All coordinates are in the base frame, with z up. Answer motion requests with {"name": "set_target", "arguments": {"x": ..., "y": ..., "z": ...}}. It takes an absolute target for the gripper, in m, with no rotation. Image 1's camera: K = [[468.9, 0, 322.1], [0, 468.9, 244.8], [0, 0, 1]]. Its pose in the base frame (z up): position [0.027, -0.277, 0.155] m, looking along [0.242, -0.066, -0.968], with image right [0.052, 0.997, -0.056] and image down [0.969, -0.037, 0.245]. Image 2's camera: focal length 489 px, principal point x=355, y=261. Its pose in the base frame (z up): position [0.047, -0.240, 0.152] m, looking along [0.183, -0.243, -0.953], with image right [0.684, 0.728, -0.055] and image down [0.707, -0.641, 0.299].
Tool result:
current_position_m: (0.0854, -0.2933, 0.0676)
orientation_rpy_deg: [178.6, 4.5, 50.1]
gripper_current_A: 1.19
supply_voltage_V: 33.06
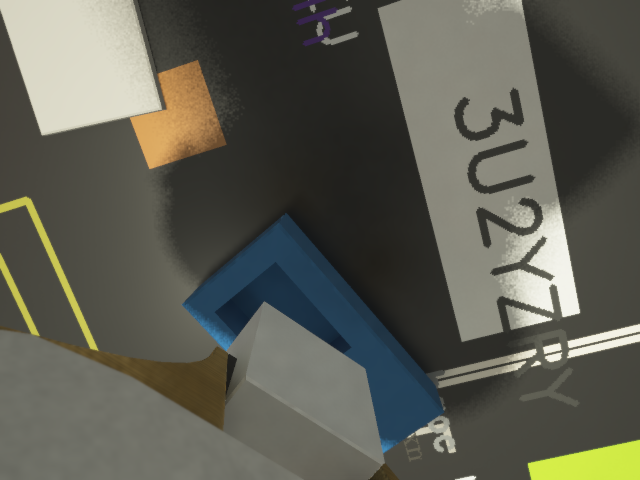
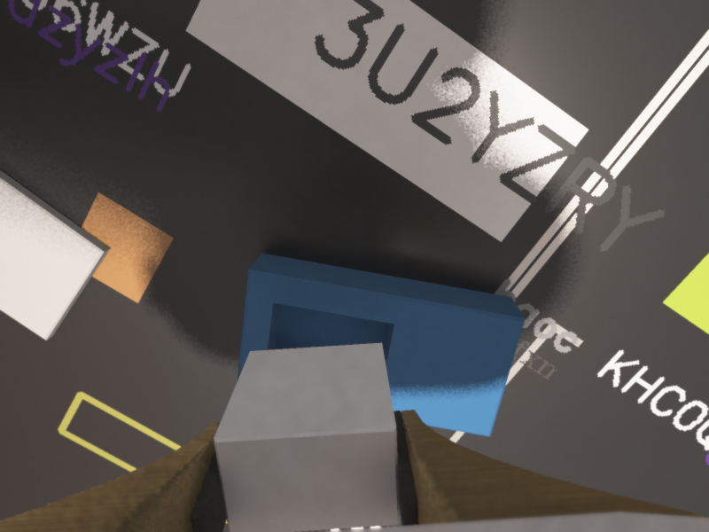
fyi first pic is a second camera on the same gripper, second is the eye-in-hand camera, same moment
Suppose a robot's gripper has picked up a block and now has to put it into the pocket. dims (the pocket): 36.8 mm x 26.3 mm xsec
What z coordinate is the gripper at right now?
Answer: 0.0676 m

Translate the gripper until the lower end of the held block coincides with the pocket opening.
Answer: {"name": "set_target", "arguments": {"x": 0.0902, "y": -0.3002, "z": 0.0359}}

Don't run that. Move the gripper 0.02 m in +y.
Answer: {"name": "set_target", "arguments": {"x": 0.0854, "y": -0.2733, "z": 0.0676}}

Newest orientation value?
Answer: [178.6, 4.5, 50.1]
